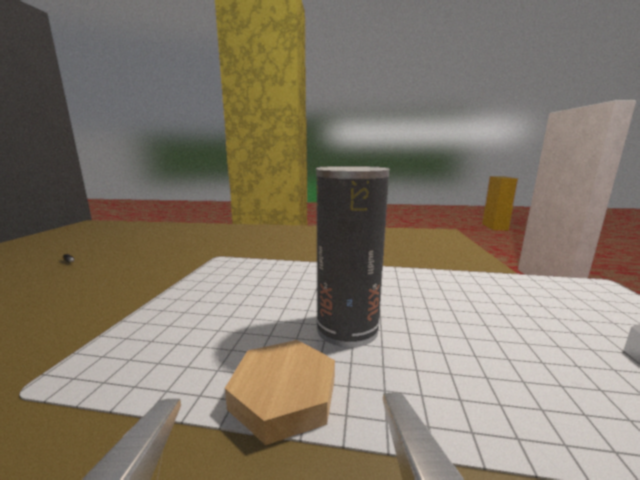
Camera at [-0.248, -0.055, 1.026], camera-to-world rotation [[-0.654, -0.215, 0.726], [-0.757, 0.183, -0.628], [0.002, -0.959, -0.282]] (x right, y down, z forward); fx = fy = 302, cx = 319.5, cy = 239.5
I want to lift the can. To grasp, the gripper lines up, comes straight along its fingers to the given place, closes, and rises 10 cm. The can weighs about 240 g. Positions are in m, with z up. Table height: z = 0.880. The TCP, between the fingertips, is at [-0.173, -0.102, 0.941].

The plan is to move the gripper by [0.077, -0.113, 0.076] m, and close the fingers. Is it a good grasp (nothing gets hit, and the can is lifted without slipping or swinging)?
No
